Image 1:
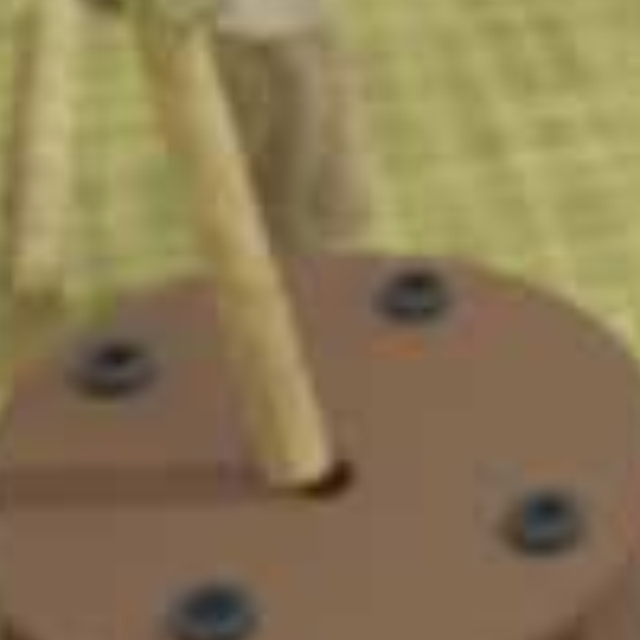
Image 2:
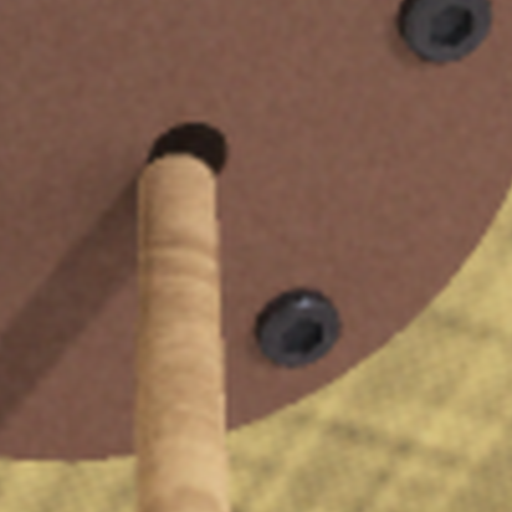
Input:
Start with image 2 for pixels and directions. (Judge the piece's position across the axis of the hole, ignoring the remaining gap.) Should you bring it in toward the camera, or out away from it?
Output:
In toward the camera
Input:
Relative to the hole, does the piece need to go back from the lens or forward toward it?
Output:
Forward toward the lens, 1.0 mm.
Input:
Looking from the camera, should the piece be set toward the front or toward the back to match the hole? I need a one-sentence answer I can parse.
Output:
It should be set toward the front.
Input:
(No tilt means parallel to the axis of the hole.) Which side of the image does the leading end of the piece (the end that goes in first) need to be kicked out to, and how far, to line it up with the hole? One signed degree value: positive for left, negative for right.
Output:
13.9°
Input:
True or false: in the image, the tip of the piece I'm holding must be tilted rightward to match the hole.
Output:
False
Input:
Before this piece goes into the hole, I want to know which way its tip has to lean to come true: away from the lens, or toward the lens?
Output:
Toward the lens
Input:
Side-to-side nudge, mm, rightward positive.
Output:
1.5 mm
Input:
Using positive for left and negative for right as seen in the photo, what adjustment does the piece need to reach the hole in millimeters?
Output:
-1.5 mm
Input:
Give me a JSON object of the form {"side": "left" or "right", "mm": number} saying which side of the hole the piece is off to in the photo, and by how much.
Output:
{"side": "left", "mm": 1.5}
